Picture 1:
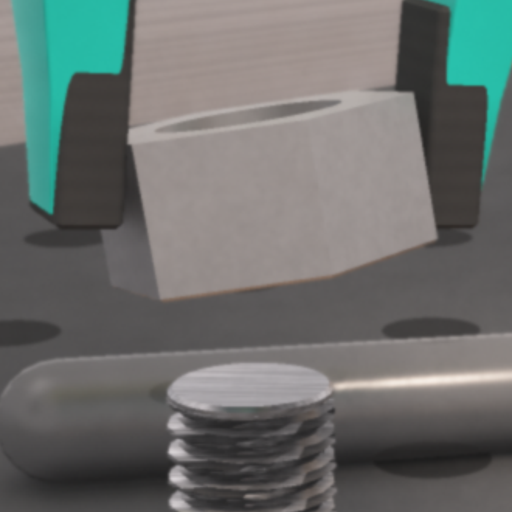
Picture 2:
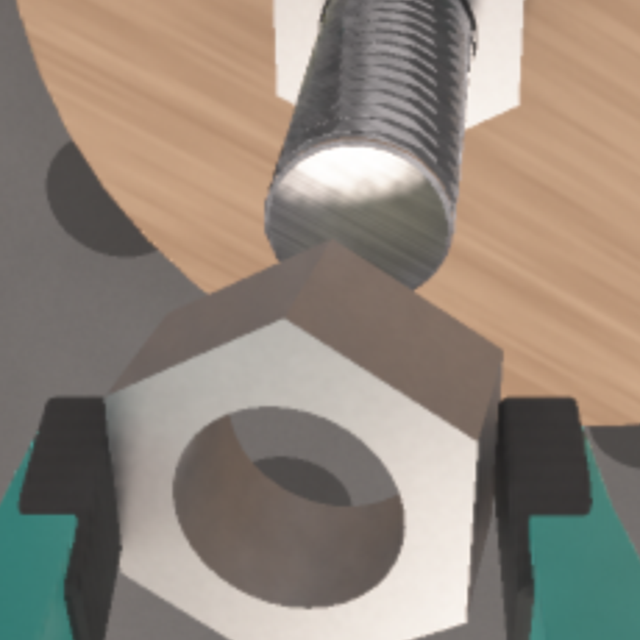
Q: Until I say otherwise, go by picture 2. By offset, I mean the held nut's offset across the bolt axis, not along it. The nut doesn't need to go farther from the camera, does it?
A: No, it doesn't.
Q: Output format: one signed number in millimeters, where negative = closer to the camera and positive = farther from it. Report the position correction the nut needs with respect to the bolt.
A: -8.7
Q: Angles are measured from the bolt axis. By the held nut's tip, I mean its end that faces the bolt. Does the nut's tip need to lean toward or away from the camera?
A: It needs to lean toward the camera.
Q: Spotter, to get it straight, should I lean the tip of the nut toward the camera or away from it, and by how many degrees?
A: Toward the camera, 7.2°
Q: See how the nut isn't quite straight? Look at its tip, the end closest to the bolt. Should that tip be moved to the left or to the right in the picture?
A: Left
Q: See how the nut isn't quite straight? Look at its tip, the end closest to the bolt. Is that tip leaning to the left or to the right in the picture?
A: Right
